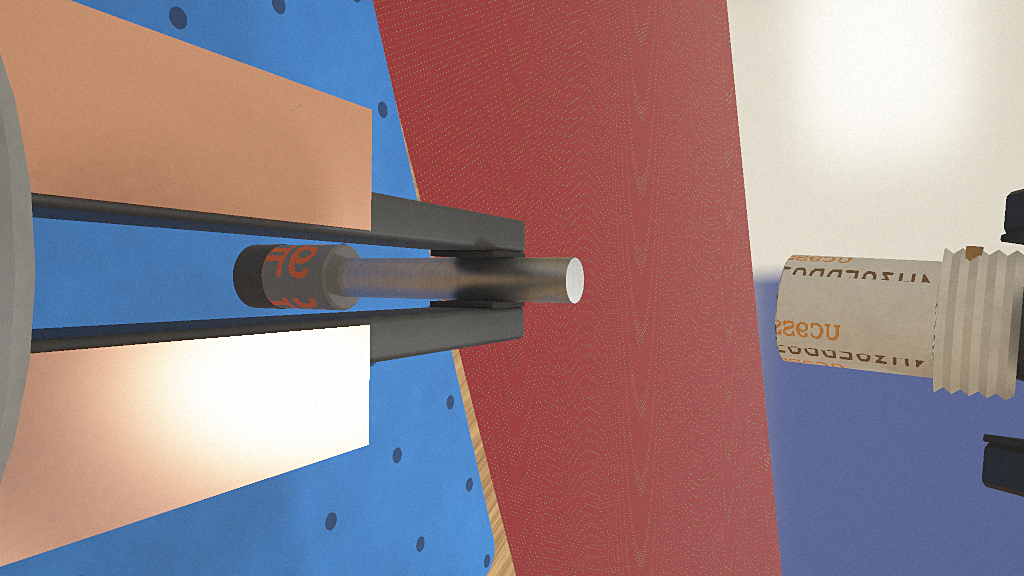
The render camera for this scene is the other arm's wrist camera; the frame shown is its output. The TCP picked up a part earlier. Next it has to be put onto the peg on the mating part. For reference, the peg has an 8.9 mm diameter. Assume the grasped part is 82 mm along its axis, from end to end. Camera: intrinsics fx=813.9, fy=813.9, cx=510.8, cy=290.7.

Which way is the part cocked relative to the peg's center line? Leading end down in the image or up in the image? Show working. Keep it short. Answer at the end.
Leading end at [789, 307]
30 mm back along its center line: [991, 324]
If it were straight, that would be at [991, 313]
The difference has a component of 10.5 px down in the image
At about 6.54 px/mm, that's 10.5 / 6.54 = 1.6 mm
Its back end leans asin(1.6 / 30) = 3° that way, so its leading end points up in the image
=> up

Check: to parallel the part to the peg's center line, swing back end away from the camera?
yes

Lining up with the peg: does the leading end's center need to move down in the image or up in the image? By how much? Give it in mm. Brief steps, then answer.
Leading end at [789, 307], peg at [575, 280]
Gap along the axis ≈ 40.2 mm
Pushed straight on, it lands at [573, 302]
Its miss has a component of 21.5 px down in the image
Scale that way ≈ 5.14 px/mm
Offset = 21.5 / 5.14 = 4.2 mm
=> up, 4.2 mm

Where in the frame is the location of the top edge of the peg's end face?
[575, 257]

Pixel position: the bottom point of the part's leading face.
[784, 360]

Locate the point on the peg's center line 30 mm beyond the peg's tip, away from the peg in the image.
[730, 282]

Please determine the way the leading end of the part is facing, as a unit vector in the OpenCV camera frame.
[-0.84, -0.07, 0.53]

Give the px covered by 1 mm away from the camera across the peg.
2.0
